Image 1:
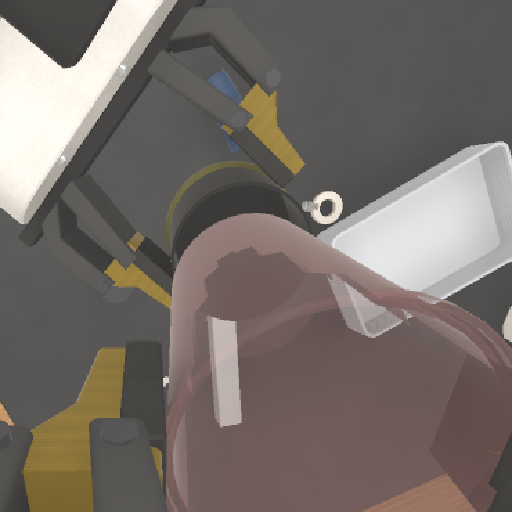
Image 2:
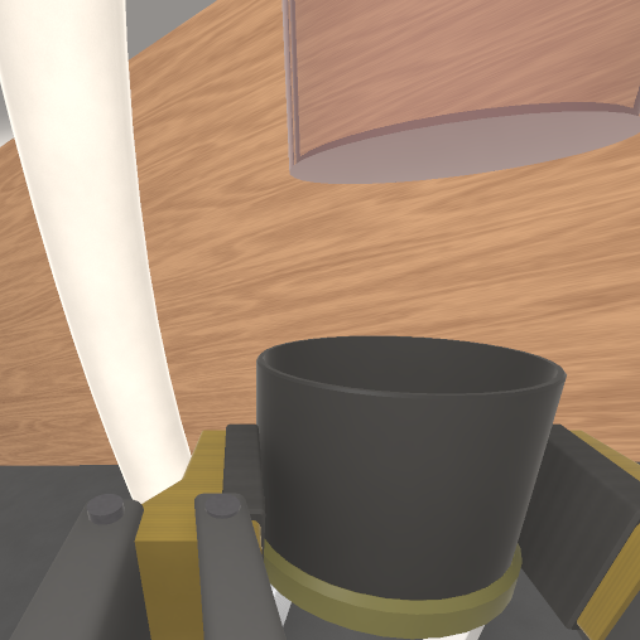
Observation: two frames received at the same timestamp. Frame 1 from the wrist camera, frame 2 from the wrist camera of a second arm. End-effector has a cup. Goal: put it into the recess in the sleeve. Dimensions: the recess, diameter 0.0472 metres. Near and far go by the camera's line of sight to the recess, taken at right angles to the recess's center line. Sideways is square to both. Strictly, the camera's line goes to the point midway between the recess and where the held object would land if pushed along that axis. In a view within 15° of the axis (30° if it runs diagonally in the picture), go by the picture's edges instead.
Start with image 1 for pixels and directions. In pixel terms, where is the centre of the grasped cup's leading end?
(247, 291)

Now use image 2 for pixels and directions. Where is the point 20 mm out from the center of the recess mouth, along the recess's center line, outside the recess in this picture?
(413, 229)

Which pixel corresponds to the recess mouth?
(396, 356)

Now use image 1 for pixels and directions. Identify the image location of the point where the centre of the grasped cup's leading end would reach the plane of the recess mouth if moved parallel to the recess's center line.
(234, 260)

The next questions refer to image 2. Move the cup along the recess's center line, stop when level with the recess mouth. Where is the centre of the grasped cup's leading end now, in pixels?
(413, 357)

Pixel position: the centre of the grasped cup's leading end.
(443, 158)

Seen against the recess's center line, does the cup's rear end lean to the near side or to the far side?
Near side

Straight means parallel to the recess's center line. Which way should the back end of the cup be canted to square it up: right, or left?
It should be canted right.

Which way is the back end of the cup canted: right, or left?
It's canted left.

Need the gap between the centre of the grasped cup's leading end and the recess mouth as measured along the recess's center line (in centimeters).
2.9

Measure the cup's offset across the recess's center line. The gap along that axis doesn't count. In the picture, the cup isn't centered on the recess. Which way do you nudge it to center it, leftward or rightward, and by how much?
Leftward, 3 mm

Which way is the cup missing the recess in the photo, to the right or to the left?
It's missing it to the right.

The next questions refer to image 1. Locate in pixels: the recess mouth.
(241, 256)

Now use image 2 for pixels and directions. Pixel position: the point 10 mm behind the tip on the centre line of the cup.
(453, 72)

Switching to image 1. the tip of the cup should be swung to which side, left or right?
right
